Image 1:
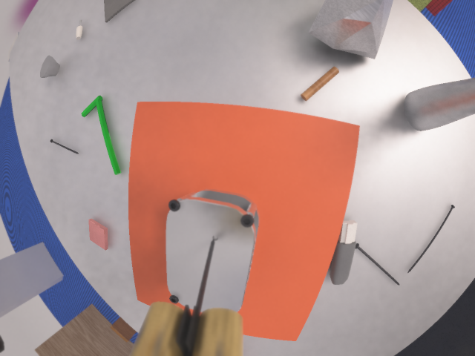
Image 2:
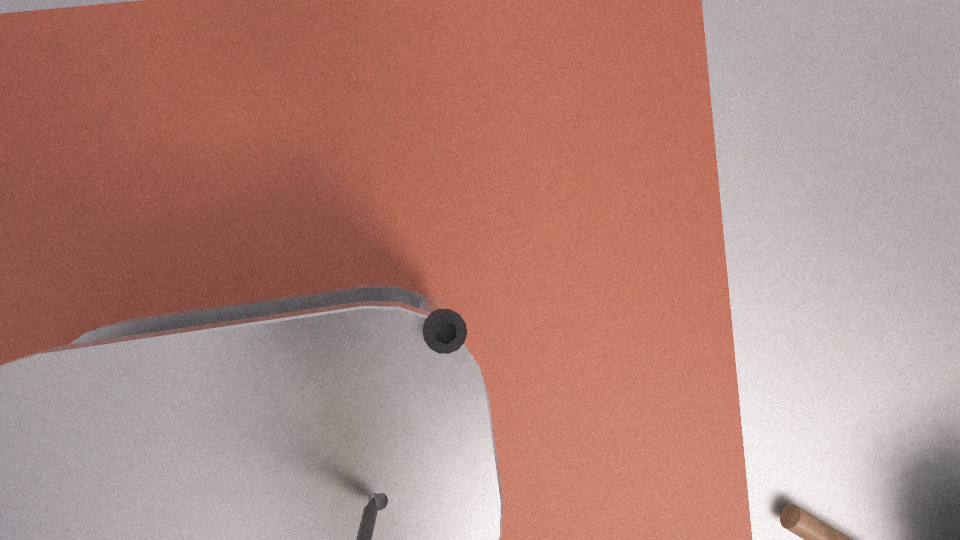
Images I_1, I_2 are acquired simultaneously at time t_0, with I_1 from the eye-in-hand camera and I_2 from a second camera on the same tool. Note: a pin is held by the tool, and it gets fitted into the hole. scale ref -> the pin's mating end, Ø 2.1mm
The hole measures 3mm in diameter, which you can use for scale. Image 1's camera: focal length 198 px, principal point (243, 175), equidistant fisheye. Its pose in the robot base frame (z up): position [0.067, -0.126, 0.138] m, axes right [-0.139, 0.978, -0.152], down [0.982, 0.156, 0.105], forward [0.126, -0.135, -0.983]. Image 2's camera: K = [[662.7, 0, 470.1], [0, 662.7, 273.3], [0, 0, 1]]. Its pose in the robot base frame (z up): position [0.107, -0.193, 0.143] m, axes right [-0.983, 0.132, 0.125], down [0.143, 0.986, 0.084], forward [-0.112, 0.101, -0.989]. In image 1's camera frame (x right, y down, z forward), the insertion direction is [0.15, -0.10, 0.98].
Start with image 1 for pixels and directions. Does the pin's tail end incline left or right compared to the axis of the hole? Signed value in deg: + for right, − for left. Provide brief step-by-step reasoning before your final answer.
Leading end at (213, 239)
30 mm back along its center line: (204, 278)
If it were straight, that would be at (192, 267)
The difference has a component of 10.3 px right
At about 2.3 px/mm, that's 10.3 / 2.3 = 4.5 mm
Its tail end leans asin(4.5 / 30) = 9° that way, so its leading end points left
Final answer: 9

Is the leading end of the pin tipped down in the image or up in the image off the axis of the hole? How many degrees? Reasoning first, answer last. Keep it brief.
Leading end at (213, 239)
30 mm back along its center line: (204, 278)
If it were straight, that would be at (192, 267)
The difference has a component of 10.0 px down in the image
At about 1.96 px/mm, that's 10.0 / 1.96 = 5.1 mm
Its tail end leans asin(5.1 / 30) = 10° that way, so its leading end points up in the image
Final answer: up, 10 degrees

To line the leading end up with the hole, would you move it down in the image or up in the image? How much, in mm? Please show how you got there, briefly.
Leading end at (213, 239), hole at (215, 238)
Gap along the axis ≈ 0.2 mm
Pushed straight in, it lands at (213, 238)
Its miss has a component of 0.9 px down in the image
Scale that way ≈ 1.67 px/mm
Offset = 0.9 / 1.67 = 0.5 mm
Final answer: up, 0.5 mm
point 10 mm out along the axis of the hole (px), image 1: (209, 246)
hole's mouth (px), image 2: (378, 501)
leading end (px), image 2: (373, 498)
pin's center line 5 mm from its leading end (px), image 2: (368, 518)
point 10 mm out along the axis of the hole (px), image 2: (377, 531)
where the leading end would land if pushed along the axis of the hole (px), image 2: (373, 497)

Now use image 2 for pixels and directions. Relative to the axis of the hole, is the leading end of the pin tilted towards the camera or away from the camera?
towards

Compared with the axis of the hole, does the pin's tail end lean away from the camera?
yes

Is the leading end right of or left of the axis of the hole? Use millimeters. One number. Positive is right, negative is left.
-0.7
